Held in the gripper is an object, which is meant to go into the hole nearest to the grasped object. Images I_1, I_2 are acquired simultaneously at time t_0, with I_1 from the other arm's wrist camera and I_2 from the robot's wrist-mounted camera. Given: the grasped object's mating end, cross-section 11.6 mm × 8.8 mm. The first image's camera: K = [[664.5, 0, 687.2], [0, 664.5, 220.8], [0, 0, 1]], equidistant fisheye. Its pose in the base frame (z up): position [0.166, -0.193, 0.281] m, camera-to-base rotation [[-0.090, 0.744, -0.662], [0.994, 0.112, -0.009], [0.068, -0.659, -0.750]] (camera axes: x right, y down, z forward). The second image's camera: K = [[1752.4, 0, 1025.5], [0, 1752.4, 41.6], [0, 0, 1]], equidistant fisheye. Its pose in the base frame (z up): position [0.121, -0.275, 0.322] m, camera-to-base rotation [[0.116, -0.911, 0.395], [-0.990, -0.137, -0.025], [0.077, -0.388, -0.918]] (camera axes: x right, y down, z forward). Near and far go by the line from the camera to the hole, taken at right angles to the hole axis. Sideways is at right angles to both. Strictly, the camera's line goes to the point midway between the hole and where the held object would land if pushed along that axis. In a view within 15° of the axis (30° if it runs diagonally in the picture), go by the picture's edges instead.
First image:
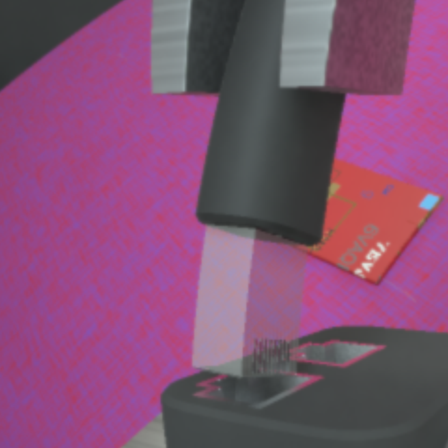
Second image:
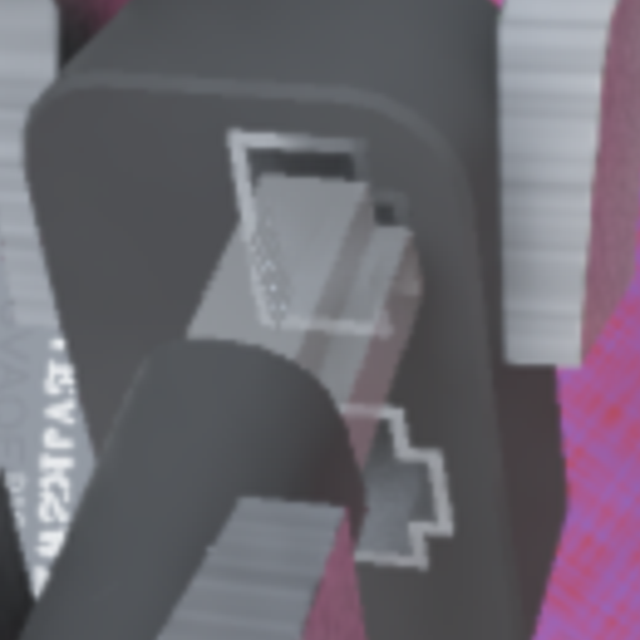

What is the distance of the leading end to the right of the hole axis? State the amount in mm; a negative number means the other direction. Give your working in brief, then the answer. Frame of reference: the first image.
Leading end at (246, 372), hole at (261, 386)
Gap along the axis ≈ 1.3 mm
Pushed straight in, it lands at (246, 384)
Its miss has a component of 14.0 px left
Scale that way ≈ 8.77 px/mm
Offset = 14.0 / 8.77 = 1.6 mm
=> -1.6
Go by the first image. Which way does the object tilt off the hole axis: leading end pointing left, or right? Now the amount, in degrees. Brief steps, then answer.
Leading end at (246, 372)
30 mm back along its center line: (283, 102)
If it were straight, that would be at (254, 88)
The difference has a component of 31.1 px right
At about 8.6 px/mm, that's 31.1 / 8.6 = 3.6 mm
Its tail end leans asin(3.6 / 30) = 7° that way, so its leading end points left
=> Left, 7 degrees
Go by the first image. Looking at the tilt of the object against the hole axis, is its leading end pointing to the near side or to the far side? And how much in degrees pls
Near side, 9 degrees
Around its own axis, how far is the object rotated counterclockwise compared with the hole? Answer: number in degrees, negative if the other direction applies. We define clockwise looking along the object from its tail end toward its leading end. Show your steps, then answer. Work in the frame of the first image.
Across its leading end, its midline runs from (215, 366) to (279, 378)
Matched to the hole, that would run from (215, 366) to (279, 378)
So it's rolled about 0°
=> 0
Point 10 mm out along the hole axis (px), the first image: (257, 293)
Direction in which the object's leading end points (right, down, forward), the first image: [-0.05, 0.98, -0.19]
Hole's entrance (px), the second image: (310, 236)
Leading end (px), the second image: (333, 248)
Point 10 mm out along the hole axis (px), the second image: (256, 329)
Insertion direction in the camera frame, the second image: [-0.03, -0.43, 0.90]
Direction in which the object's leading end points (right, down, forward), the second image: [0.00, -0.59, 0.80]
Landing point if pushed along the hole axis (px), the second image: (339, 237)
